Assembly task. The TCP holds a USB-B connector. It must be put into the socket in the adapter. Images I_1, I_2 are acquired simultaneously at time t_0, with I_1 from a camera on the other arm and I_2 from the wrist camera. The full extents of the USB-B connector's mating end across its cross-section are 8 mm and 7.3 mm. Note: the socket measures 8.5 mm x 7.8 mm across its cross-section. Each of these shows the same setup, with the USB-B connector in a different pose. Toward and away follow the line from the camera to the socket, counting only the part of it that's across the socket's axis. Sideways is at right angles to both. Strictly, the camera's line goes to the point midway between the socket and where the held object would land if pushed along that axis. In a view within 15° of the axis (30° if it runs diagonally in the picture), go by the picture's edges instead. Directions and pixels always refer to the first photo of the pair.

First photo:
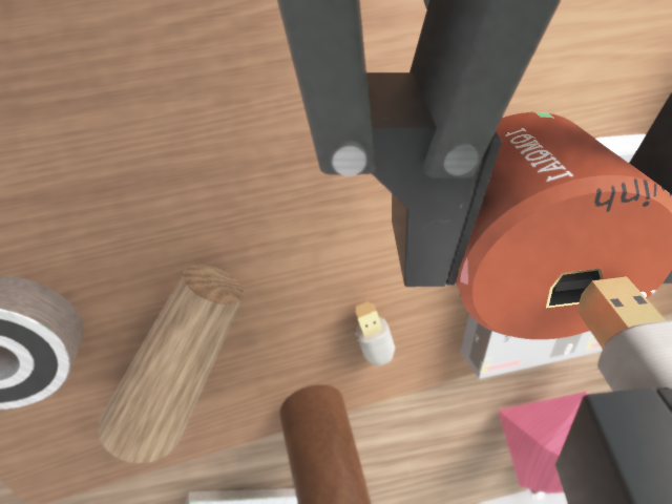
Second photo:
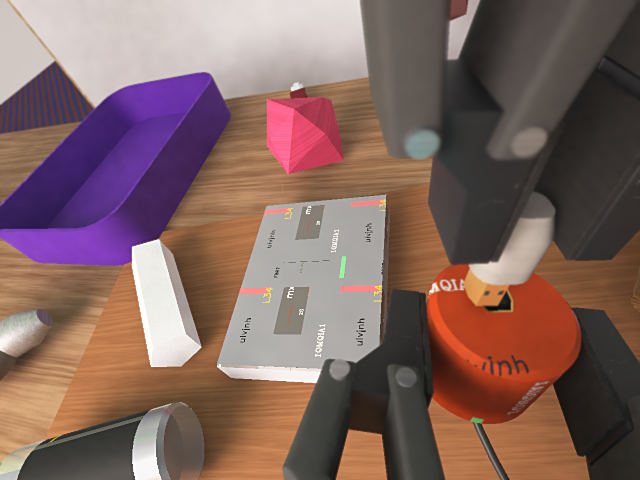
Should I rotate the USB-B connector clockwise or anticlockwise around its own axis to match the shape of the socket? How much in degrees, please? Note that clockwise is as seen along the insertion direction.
0°

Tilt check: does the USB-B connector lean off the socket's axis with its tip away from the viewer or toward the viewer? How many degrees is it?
0°

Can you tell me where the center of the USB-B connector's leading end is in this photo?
(603, 292)

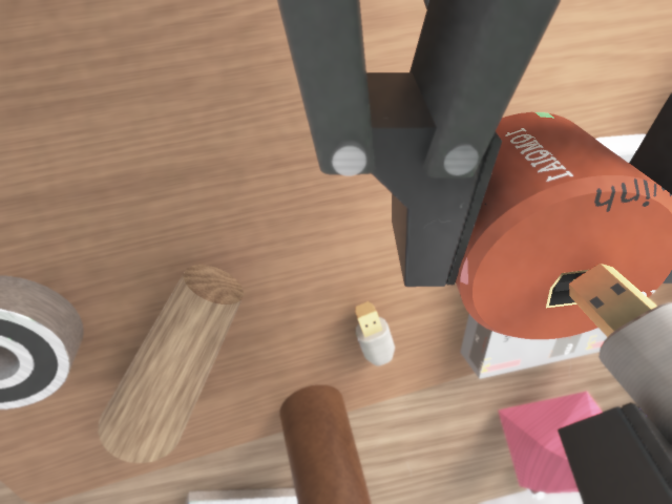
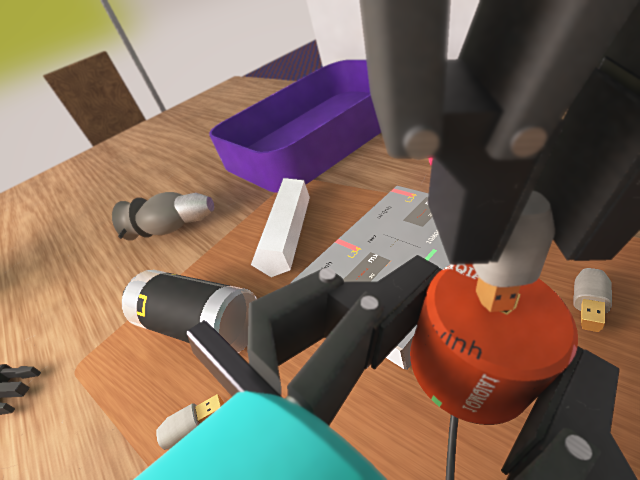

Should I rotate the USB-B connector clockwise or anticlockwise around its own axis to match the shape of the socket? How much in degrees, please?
clockwise, 35°

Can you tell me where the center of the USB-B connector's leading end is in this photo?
(591, 283)

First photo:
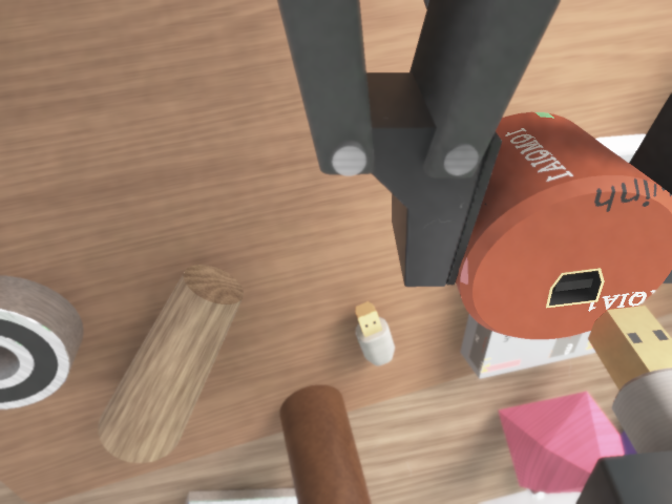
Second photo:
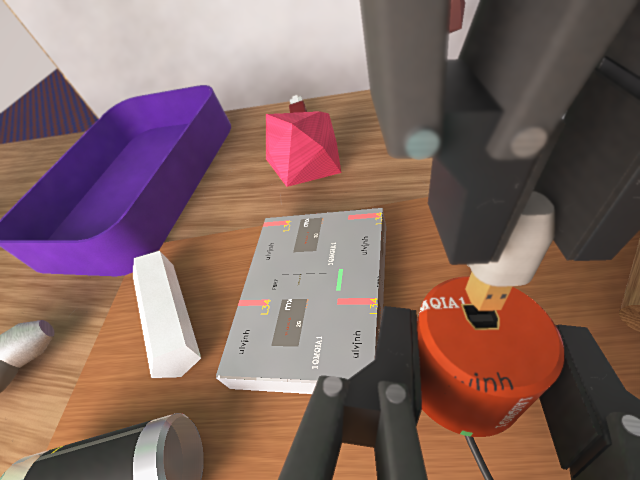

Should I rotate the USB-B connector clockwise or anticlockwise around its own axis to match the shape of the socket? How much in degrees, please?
0°

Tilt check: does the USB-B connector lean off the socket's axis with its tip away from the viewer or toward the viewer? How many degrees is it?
toward, 3°

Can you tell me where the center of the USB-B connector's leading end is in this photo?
(618, 321)
